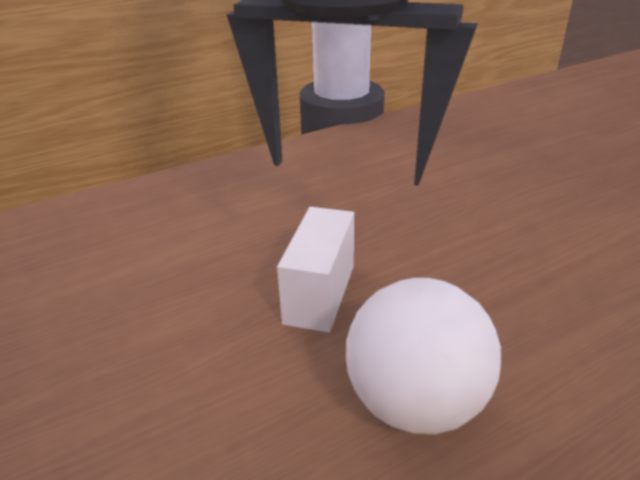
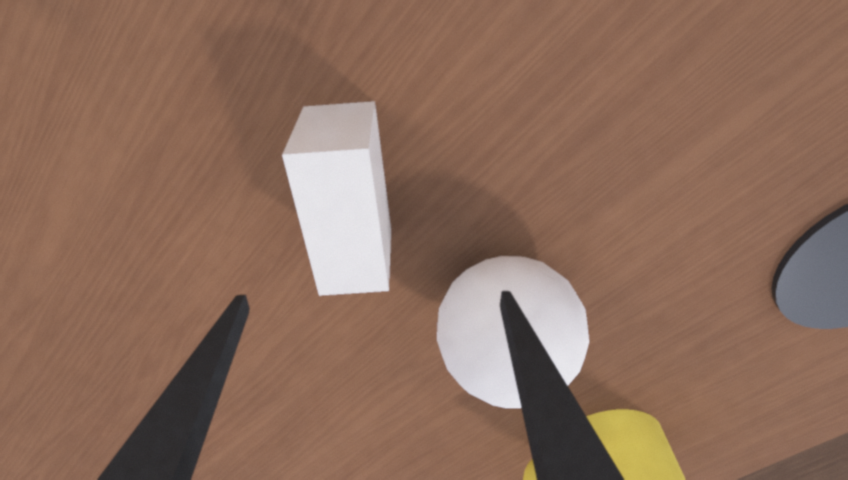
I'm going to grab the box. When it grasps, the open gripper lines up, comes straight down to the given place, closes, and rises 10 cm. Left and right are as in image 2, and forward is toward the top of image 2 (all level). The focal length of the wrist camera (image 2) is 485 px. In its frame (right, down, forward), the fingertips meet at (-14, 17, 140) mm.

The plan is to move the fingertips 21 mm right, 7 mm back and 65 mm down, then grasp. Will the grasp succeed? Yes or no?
No
